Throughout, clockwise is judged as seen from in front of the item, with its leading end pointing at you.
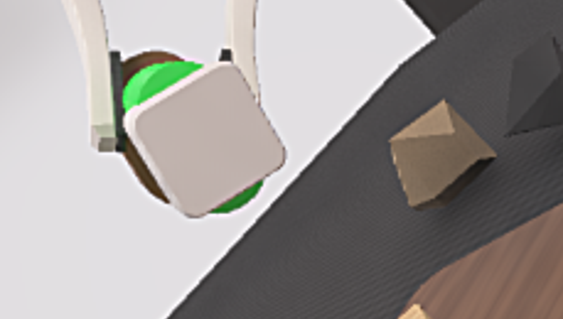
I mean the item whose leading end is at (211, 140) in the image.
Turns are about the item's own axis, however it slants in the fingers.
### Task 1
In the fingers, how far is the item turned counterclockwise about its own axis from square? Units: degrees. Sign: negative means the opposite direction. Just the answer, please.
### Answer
29
